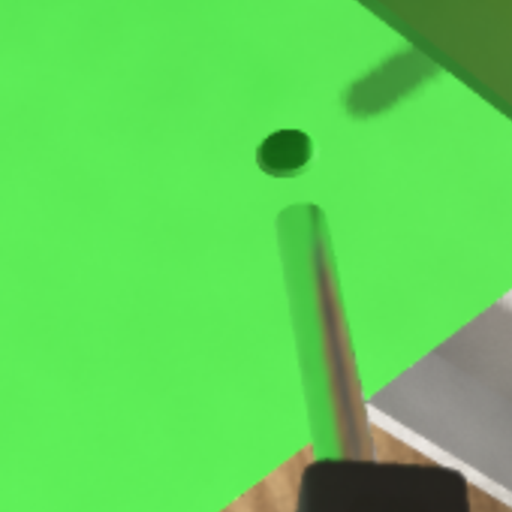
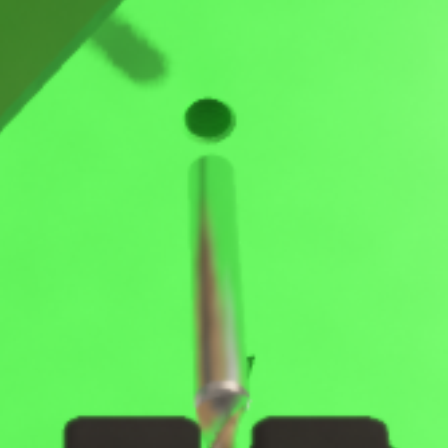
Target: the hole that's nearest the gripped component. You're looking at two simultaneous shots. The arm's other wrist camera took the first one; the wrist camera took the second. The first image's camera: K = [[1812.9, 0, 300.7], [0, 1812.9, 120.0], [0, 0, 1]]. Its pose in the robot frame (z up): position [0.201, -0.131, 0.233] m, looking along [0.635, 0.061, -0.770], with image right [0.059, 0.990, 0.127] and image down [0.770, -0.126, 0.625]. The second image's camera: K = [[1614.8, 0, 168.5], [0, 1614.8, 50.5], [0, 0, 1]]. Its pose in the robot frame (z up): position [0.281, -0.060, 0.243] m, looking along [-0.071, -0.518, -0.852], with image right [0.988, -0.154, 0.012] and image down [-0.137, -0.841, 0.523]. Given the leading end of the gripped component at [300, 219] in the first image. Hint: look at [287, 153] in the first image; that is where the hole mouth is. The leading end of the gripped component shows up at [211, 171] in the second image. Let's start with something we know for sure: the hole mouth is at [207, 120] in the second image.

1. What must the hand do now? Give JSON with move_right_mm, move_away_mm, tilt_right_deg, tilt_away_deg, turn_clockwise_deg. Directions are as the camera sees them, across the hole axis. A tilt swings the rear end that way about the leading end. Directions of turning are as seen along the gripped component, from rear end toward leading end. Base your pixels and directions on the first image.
{"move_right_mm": 0.0, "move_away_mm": 0.0, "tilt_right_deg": 0, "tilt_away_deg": 0, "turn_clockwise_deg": 0}
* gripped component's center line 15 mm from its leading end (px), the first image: [335, 405]
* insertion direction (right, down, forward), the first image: [-0.13, -0.63, 0.77]
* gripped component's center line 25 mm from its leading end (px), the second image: [223, 436]
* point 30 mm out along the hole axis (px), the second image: [225, 422]
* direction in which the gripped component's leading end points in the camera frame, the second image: [-0.01, -0.52, 0.85]
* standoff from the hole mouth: 6.1 mm
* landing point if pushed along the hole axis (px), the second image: [208, 120]
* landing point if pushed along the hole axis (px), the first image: [287, 153]
